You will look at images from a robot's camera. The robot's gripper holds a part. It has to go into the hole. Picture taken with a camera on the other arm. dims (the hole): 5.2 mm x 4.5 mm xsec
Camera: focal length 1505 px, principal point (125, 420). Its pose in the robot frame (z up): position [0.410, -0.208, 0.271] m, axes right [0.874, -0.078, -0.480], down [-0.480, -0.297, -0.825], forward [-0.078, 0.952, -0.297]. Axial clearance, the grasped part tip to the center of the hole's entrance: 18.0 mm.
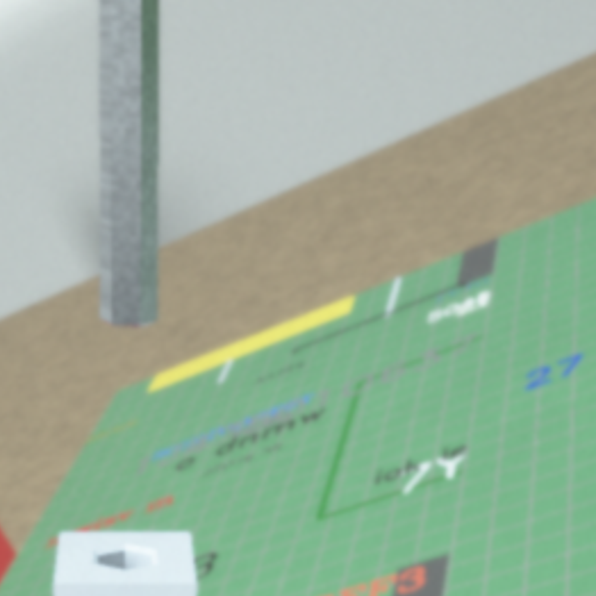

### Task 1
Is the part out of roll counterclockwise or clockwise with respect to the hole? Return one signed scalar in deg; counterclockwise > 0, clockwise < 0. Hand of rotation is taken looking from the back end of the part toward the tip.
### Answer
22

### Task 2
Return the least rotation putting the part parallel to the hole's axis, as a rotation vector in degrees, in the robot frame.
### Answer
[0, 0, 0]

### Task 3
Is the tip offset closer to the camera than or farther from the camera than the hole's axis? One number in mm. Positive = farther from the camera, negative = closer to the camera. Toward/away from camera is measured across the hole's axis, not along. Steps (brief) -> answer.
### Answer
Tip at (128, 322), hole at (125, 556)
Gap along the axis ≈ 18.0 mm
Pushed straight in, it lands at (128, 530)
Its miss has a component of 25.7 px farther from the camera
Scale that way ≈ 4.19 px/mm
Offset = 25.7 / 4.19 = 6.1 mm
So: 6.1

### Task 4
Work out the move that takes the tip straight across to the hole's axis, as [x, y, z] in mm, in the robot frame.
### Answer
[-0.6, -6.1, 0.5]

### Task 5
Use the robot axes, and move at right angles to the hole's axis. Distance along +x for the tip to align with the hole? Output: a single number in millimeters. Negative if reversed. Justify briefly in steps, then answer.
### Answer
Move right ≈ -0.3 mm, along [0.87, -0.08, -0.48]
Move farther from the camera ≈ -6.1 mm, along [0.05, 1.00, -0.07]
x: -0.3 × 0.87 + -6.1 × 0.05 = -0.6 mm
So: -0.6

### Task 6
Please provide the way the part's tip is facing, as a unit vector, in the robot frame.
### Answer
[-0.48, -0.03, -0.87]
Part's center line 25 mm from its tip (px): (129, 4)
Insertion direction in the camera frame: [0.00, 0.96, 0.27]
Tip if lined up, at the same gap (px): (125, 338)
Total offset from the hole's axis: 6.1 mm
